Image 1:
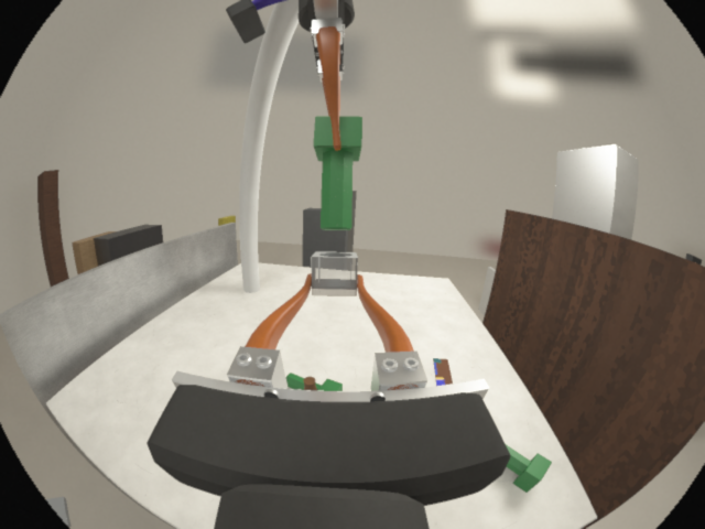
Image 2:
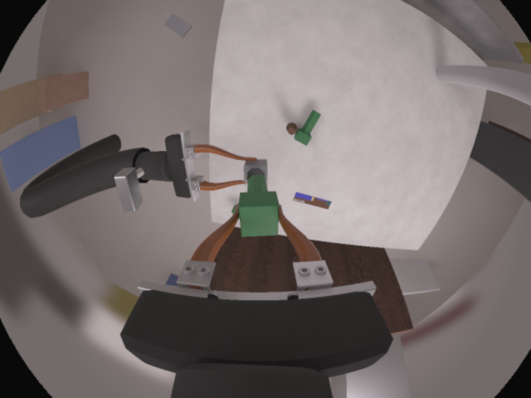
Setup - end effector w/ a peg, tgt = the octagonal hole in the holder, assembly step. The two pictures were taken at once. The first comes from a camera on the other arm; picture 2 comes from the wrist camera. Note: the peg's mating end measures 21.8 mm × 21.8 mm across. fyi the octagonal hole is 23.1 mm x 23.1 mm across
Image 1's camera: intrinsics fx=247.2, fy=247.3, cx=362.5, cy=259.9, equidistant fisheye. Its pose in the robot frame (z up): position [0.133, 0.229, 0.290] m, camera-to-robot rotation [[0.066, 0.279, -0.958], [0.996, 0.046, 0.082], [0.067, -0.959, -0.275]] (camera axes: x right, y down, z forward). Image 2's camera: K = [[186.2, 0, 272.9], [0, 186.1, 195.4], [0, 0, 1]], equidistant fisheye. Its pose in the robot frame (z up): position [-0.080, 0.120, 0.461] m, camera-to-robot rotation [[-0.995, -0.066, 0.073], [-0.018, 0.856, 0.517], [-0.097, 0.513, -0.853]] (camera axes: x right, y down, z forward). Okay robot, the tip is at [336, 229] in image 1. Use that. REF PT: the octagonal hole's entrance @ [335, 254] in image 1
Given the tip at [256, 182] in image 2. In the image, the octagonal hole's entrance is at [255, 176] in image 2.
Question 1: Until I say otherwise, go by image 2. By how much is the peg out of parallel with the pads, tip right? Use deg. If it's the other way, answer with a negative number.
-3
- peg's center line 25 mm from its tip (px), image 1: [336, 195]
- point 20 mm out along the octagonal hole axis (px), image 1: [336, 226]
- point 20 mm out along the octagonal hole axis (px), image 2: [254, 183]
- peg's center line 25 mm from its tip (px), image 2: [257, 191]
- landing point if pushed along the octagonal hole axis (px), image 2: [257, 176]
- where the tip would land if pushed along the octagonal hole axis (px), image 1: [335, 254]
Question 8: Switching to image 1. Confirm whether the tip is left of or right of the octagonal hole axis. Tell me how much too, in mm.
0.3 mm right
